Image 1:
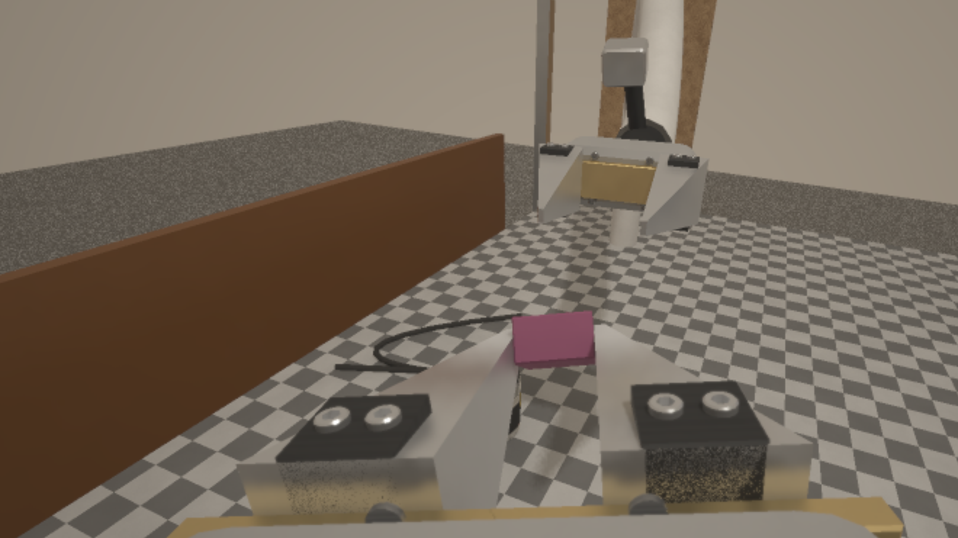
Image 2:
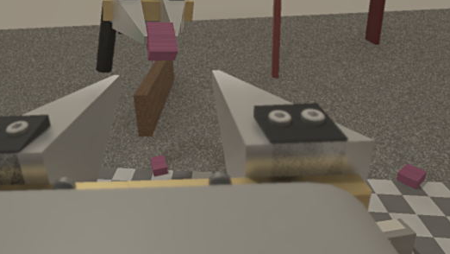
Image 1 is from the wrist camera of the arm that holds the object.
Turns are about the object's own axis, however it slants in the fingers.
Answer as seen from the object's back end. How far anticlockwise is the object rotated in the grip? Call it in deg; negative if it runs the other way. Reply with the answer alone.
2

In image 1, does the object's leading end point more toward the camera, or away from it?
away
